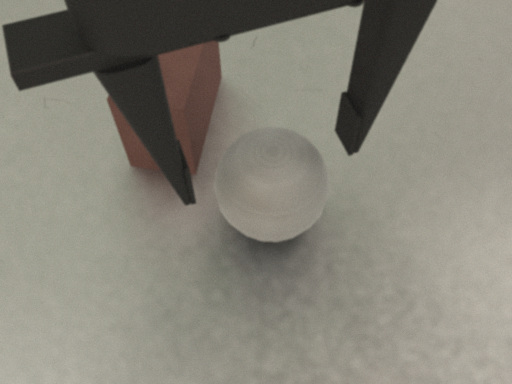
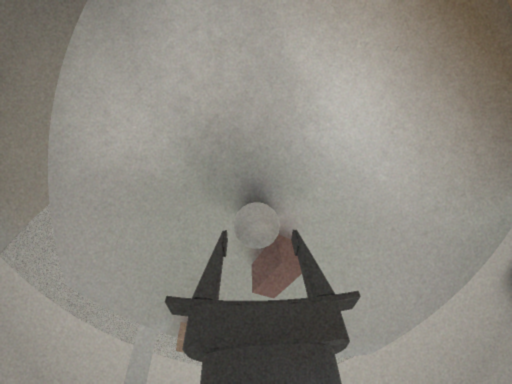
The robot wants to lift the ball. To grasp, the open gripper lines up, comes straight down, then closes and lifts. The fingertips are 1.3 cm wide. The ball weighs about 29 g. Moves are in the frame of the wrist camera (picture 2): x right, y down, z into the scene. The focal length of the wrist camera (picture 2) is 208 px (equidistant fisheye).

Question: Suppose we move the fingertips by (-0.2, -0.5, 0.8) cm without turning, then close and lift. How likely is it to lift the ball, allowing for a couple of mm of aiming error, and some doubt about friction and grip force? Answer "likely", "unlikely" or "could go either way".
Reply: could go either way

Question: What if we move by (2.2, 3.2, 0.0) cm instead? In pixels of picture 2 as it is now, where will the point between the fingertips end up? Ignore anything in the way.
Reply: (283, 267)

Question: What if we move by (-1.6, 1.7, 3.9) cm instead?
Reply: (244, 242)
